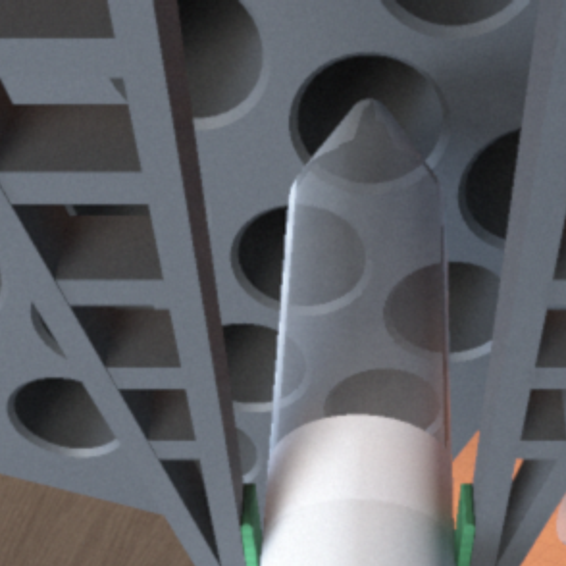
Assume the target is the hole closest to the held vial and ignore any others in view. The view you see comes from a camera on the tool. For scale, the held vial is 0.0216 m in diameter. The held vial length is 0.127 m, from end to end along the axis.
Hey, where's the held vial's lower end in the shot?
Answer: [369, 115]

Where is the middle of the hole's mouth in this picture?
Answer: [369, 127]

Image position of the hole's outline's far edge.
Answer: [368, 188]

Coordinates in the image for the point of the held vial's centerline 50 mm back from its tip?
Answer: [362, 382]

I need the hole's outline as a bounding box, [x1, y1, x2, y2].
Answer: [296, 59, 442, 188]

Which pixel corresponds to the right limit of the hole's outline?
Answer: [442, 128]

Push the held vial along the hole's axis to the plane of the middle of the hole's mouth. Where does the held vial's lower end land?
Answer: [370, 99]

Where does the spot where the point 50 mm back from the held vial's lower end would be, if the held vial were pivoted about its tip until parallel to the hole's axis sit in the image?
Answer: [364, 367]

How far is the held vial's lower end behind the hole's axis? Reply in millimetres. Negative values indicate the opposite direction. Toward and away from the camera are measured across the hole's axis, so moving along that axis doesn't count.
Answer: -4.6

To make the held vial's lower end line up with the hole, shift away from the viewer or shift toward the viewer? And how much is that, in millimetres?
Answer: Away, 4.6 mm

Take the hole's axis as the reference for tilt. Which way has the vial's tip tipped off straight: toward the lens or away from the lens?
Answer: Toward the lens, by 3.2°.

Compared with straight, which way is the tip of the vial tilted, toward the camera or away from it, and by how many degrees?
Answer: Toward the camera, 3.2°
